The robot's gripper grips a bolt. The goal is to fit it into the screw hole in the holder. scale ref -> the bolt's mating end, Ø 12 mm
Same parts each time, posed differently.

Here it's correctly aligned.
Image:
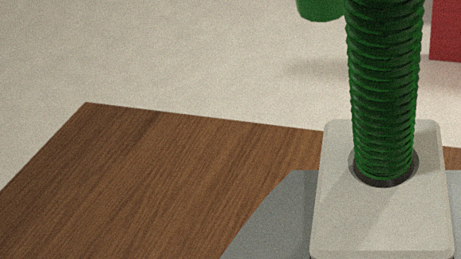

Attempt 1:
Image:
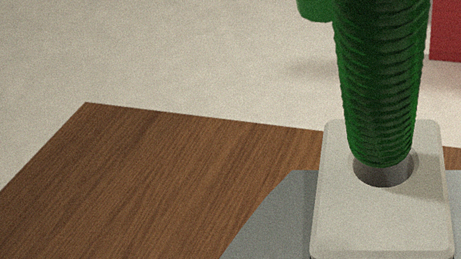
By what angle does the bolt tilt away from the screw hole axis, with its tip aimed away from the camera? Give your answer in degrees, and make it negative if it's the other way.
14
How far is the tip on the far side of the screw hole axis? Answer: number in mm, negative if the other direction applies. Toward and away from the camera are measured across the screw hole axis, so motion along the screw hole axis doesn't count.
-4
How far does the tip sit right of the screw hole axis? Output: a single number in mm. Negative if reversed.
-1
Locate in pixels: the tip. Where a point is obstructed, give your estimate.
(380,141)

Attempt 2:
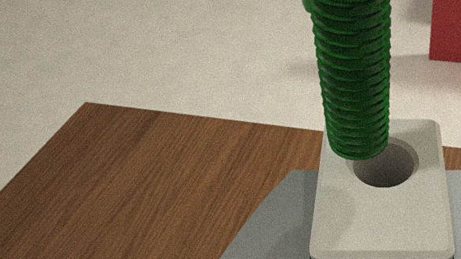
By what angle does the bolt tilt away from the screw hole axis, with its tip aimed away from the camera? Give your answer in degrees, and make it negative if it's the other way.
0
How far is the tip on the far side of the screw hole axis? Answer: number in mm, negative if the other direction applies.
0
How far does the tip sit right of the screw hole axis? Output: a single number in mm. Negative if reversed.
-5
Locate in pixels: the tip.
(358,140)

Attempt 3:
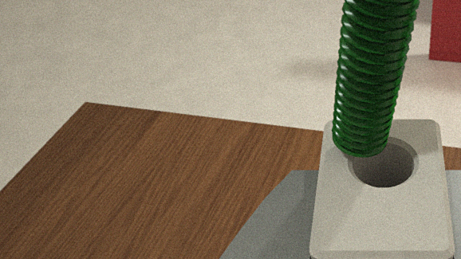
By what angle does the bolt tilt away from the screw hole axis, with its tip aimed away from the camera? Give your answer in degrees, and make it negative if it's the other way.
-1
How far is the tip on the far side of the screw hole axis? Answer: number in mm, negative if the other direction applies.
5
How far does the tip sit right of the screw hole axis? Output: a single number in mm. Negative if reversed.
-5
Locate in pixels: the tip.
(359,138)

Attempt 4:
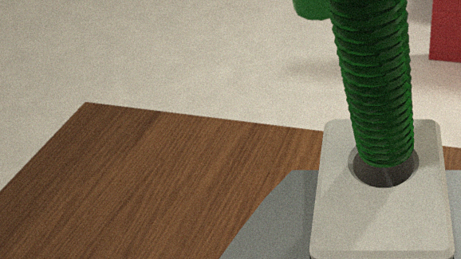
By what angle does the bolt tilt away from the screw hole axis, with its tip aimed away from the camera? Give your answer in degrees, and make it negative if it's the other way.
1
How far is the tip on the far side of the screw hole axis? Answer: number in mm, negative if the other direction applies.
2
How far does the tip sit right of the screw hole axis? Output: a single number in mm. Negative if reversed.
1
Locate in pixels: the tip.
(385,147)

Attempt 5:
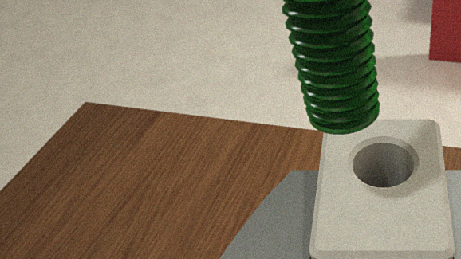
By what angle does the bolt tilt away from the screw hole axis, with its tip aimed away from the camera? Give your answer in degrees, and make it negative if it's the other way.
-7
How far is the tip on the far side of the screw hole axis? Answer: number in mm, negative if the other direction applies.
-7
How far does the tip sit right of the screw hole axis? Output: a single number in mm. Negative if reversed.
-7
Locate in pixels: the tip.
(344,114)

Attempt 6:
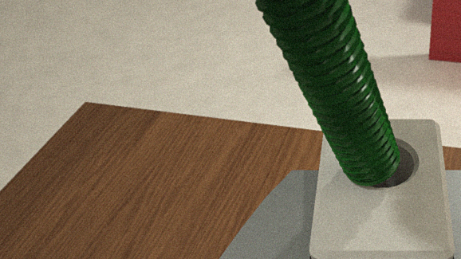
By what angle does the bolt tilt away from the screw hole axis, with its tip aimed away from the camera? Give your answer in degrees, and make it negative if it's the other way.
4
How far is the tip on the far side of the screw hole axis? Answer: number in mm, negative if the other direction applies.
-2
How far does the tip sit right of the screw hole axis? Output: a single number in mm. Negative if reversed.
-2
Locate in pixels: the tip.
(372,163)
